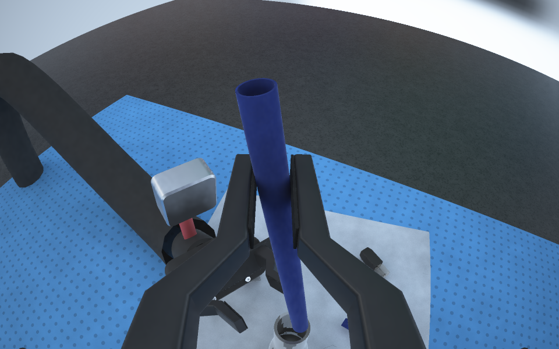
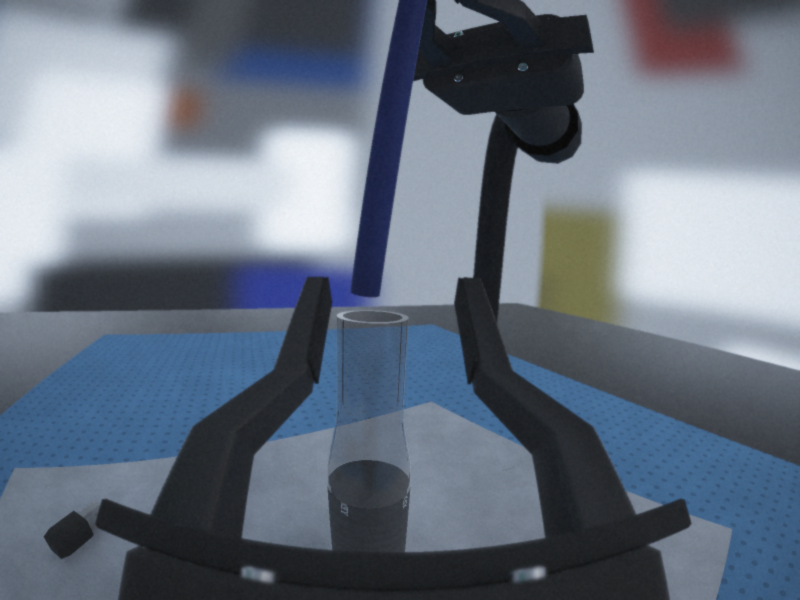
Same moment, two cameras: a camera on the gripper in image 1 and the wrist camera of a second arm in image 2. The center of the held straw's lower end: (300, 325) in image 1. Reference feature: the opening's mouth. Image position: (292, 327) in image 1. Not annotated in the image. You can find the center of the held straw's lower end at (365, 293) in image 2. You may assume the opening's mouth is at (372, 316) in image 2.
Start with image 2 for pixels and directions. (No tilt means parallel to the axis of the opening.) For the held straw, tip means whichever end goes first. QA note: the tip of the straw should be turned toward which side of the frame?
Right

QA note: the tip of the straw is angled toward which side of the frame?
Left

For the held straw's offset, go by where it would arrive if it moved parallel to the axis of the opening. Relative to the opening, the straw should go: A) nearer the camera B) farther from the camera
A

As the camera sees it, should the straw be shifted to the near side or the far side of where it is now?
the near side

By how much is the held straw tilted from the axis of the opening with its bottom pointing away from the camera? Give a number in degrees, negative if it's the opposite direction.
5.4

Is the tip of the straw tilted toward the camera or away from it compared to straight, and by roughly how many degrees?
Away from the camera, 5.4°
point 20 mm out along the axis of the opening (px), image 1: (294, 316)
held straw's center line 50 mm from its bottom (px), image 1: (293, 291)
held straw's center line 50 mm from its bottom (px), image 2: (387, 141)
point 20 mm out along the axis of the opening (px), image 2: (375, 253)
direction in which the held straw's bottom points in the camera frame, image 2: [-0.15, 0.96, 0.22]
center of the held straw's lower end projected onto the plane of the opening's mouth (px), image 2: (364, 313)
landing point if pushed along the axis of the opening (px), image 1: (299, 328)

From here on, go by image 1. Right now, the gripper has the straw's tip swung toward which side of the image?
Right
